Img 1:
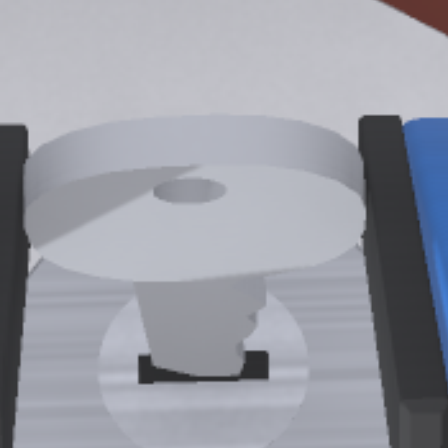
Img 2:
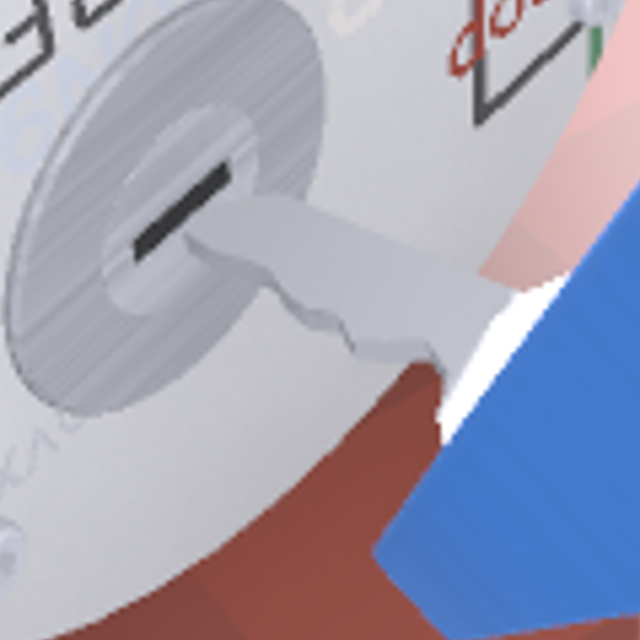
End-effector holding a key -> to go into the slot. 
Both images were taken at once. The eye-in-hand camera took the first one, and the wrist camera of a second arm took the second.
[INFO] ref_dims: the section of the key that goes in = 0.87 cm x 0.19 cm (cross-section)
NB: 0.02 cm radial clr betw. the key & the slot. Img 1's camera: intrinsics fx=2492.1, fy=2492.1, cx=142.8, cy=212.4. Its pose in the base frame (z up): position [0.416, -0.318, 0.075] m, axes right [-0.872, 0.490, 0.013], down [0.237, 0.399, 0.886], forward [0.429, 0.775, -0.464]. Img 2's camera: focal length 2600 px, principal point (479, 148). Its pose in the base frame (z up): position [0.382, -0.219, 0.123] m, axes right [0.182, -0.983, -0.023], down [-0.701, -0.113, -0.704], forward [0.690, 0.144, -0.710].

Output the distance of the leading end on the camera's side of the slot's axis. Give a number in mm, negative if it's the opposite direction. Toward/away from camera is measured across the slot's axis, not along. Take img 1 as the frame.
0.9
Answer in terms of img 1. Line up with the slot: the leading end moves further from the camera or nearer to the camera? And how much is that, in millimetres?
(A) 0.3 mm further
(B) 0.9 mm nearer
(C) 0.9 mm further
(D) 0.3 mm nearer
C
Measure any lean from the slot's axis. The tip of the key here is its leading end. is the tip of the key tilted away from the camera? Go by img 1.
yes
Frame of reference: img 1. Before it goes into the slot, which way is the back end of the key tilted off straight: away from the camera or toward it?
The back end is tilted 8° toward the camera.
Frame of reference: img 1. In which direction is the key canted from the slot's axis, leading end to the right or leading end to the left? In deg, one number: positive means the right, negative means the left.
2
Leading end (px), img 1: (219, 363)
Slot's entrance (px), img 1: (203, 367)
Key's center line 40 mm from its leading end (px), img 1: (186, 149)
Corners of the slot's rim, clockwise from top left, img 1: (138, 354), (268, 350), (269, 380), (138, 384)
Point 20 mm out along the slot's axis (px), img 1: (195, 236)
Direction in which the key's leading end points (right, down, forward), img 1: [0.07, 0.34, 0.94]
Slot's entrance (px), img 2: (181, 210)
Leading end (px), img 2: (199, 229)
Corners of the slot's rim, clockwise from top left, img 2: (131, 240), (227, 156), (230, 180), (135, 265)
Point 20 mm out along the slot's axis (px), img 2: (430, 353)
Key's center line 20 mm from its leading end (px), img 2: (454, 339)
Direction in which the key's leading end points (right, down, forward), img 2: [-0.80, -0.30, 0.51]
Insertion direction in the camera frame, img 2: [-0.80, -0.42, 0.44]
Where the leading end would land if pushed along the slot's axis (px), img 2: (168, 211)
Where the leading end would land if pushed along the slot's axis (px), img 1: (219, 378)
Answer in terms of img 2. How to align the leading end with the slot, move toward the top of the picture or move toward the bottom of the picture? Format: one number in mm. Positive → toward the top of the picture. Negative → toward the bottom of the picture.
0.5
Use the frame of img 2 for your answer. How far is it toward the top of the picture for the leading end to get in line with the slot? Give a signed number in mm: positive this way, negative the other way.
0.5
